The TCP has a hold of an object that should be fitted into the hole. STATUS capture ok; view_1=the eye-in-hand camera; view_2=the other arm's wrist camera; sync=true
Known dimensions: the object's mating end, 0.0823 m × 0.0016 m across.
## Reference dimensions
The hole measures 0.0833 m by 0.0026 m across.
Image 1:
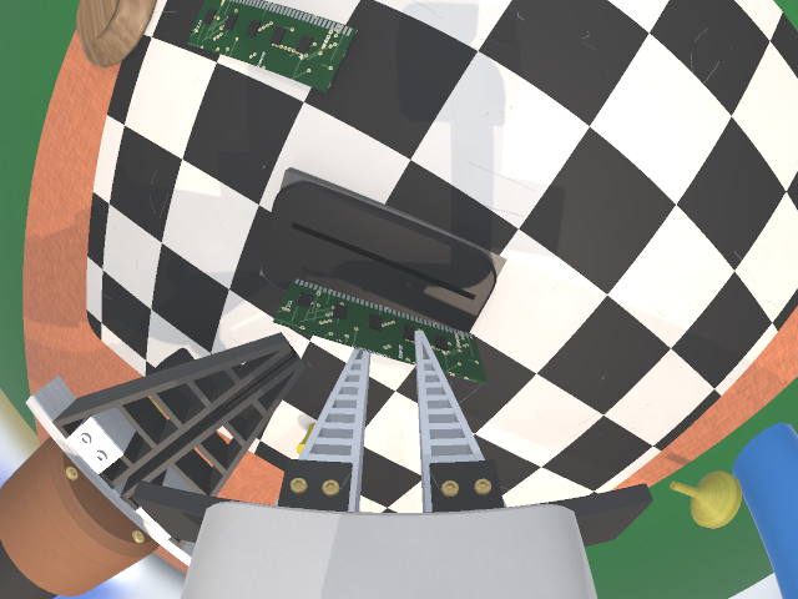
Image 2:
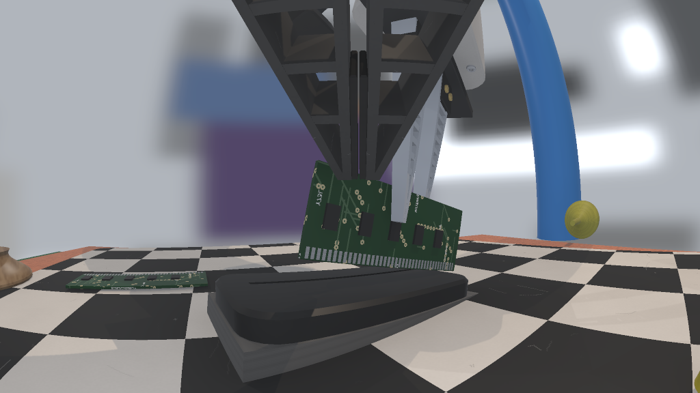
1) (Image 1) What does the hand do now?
Swing the object's rear end 7° left and 2° to the near side, pivoting on its leading end. Move the object 0.79 cm left and 1.79 cm to the near side. Then guide it straight in.
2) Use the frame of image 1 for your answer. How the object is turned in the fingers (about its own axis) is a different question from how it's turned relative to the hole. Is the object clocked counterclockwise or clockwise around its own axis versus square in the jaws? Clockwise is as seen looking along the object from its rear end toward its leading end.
clockwise
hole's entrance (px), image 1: x=383, y=260
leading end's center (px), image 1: x=387, y=308
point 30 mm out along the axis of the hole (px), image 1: x=370, y=292
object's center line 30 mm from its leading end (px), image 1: x=385, y=355
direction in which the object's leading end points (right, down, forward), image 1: [0.00, -0.53, 0.85]
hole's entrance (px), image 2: x=349, y=276
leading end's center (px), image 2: x=395, y=267
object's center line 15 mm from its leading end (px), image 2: x=402, y=229
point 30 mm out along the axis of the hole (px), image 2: x=352, y=203
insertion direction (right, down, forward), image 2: [-0.04, 1.00, -0.07]
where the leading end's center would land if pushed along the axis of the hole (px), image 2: x=394, y=282
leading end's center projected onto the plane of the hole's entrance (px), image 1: x=389, y=302
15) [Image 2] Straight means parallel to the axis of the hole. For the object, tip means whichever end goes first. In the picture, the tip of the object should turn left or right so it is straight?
right
